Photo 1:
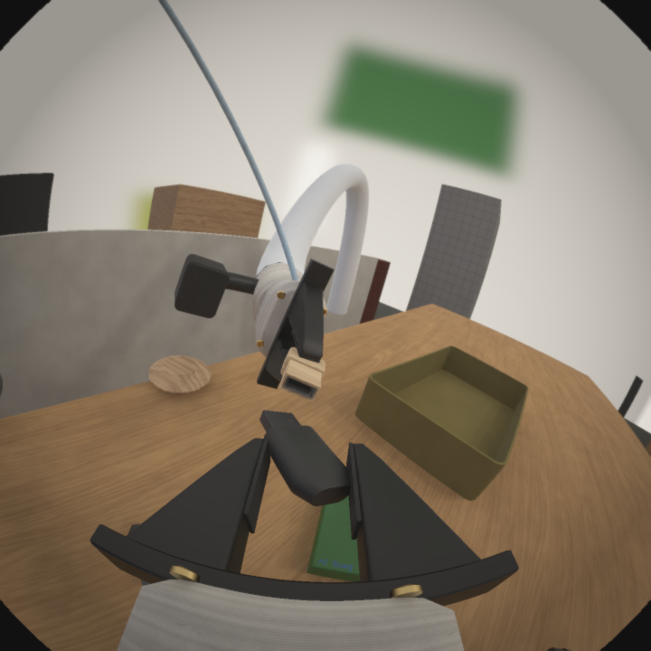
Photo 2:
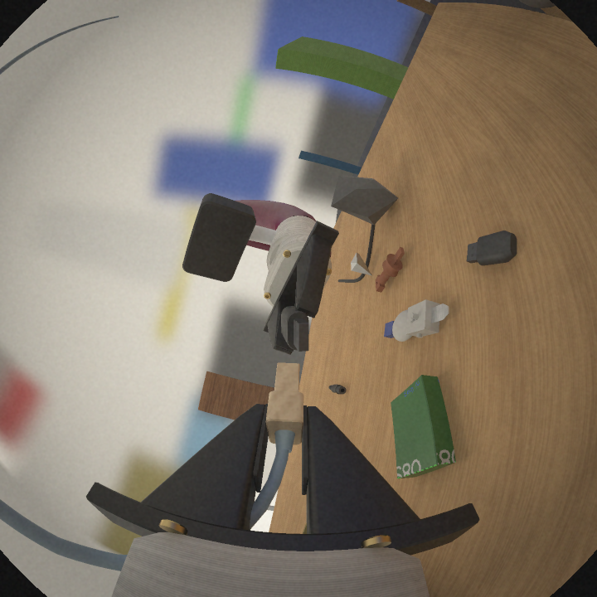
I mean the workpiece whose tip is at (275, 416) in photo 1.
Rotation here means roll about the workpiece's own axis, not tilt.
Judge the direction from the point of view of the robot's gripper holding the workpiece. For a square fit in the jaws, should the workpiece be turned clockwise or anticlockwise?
anticlockwise

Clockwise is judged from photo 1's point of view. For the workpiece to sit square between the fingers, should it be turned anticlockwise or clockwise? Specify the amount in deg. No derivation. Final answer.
anticlockwise, 22 degrees
